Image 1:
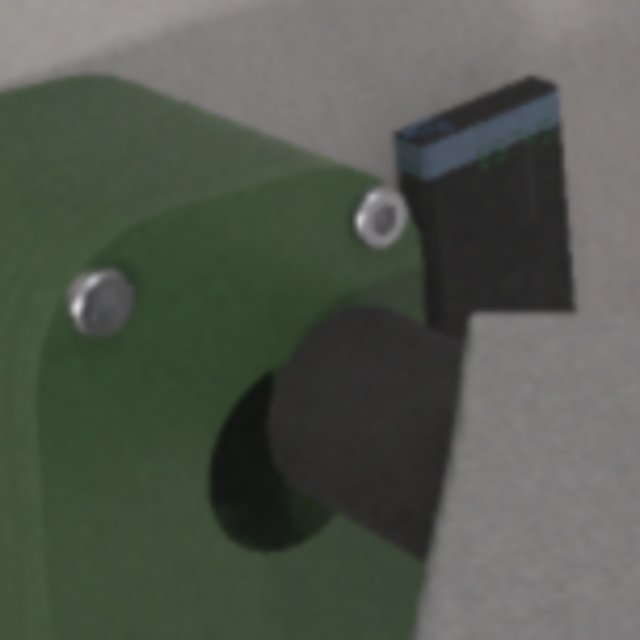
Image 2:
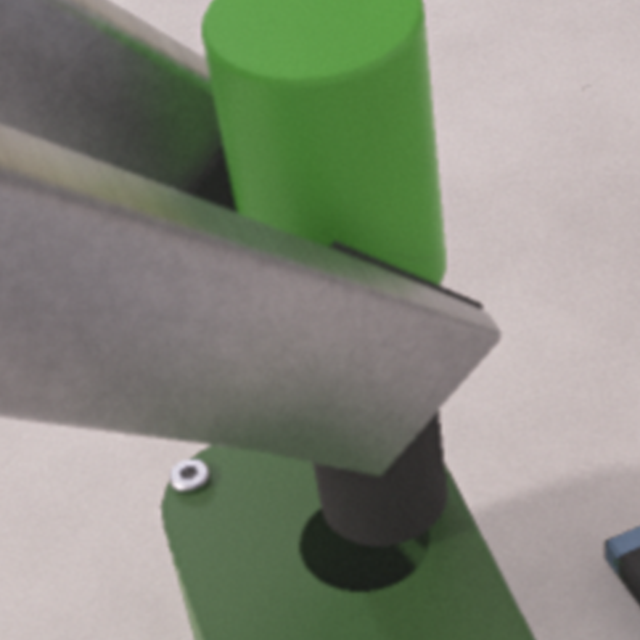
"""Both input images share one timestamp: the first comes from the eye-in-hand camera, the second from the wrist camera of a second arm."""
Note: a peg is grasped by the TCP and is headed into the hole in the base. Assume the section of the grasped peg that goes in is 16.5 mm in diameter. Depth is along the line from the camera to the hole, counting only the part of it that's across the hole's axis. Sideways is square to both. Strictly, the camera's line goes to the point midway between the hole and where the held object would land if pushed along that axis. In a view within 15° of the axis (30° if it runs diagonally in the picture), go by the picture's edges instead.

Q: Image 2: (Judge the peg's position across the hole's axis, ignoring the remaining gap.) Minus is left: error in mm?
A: 3.3 mm
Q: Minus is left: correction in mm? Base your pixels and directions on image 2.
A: -3.3 mm
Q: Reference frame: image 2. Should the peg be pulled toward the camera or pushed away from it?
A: pulled
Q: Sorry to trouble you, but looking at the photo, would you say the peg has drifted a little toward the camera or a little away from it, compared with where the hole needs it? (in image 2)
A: away
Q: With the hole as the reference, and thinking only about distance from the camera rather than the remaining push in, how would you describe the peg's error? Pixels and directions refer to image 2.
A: Further from the camera than the target
